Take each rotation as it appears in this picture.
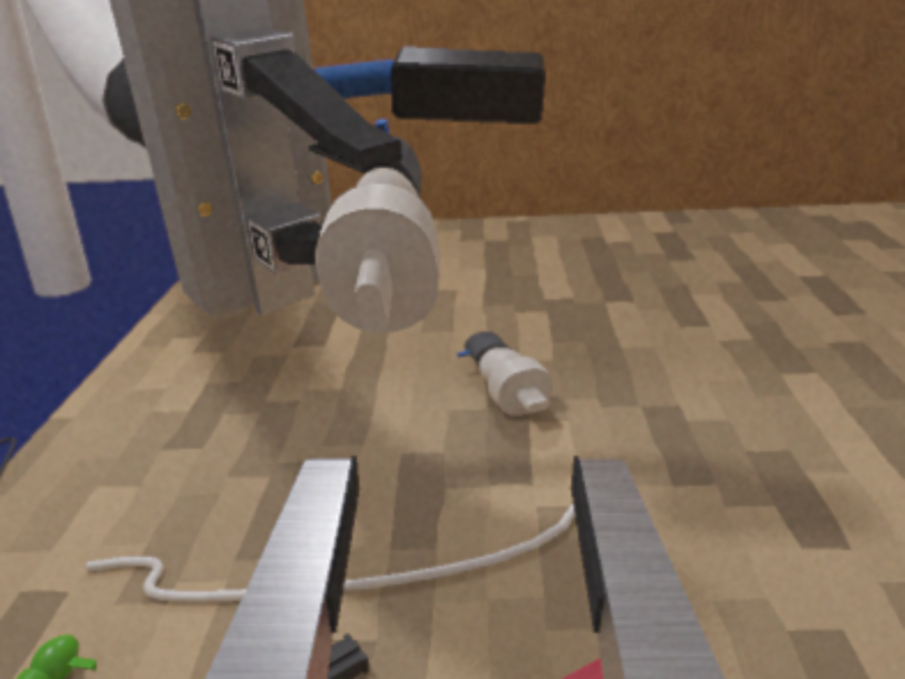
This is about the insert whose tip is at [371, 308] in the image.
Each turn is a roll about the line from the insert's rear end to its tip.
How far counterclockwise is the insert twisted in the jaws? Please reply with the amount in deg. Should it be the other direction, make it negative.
6
